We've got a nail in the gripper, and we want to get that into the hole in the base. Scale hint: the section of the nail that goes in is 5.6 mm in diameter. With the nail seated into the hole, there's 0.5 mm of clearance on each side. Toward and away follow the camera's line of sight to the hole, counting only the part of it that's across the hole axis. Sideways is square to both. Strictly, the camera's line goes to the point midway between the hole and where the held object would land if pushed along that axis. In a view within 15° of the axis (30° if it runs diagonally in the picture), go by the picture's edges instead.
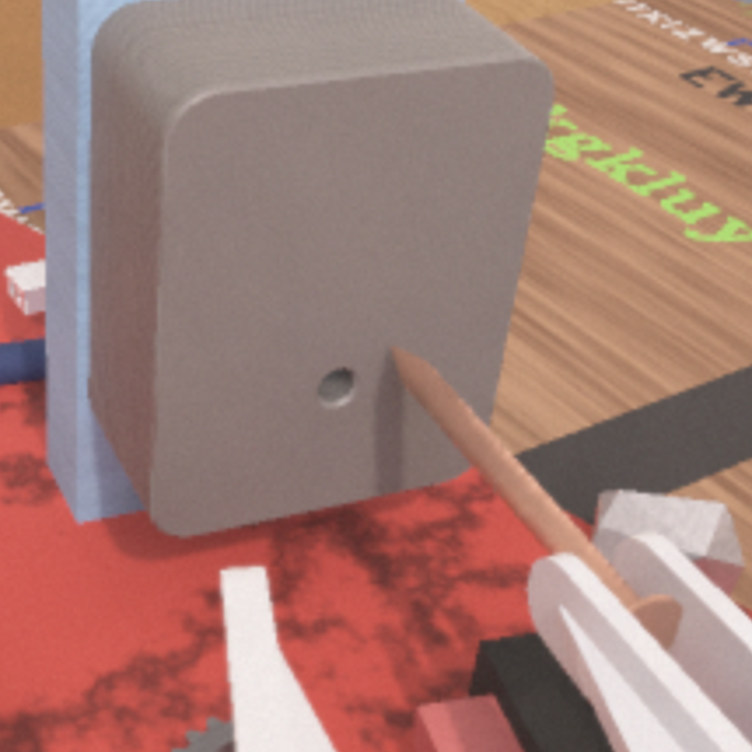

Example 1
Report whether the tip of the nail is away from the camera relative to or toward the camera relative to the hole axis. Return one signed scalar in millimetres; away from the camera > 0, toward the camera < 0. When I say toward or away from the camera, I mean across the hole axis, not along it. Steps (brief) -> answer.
Tip at (392,347), hole at (338,388)
Gap along the axis ≈ 1.4 mm
Pushed straight in, it lands at (389,343)
Its miss has a component of 2.7 px toward the camera
Scale that way ≈ 4.2 px/mm
Offset = 2.7 / 4.2 = 0.6 mm
=> -0.6
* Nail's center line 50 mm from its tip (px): (546,522)
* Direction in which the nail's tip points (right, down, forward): [-0.38, -0.56, 0.74]
